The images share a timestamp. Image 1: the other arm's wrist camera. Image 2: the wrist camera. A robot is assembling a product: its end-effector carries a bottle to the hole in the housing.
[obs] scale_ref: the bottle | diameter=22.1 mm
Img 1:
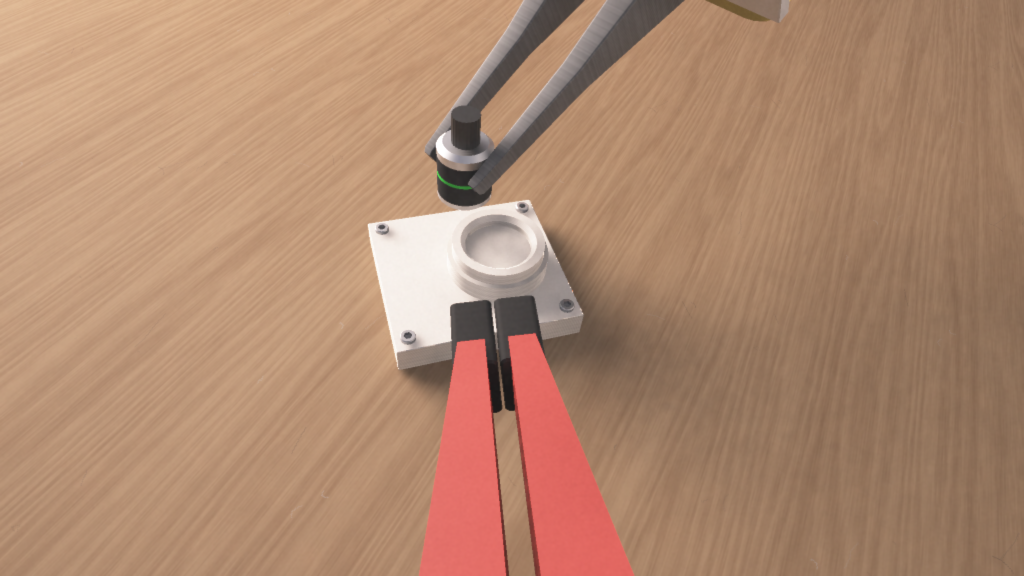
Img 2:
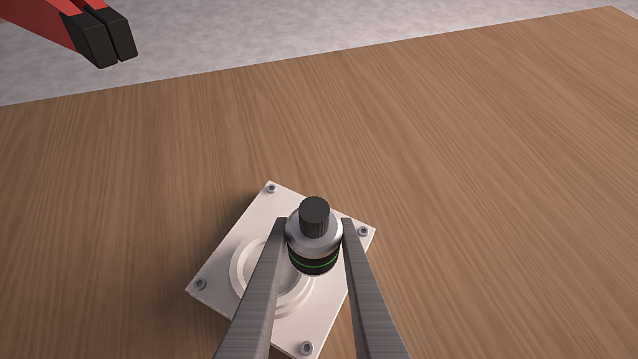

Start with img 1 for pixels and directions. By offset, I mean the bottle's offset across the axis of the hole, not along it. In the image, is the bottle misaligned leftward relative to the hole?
Yes
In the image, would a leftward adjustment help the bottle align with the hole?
No
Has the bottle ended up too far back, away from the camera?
Yes
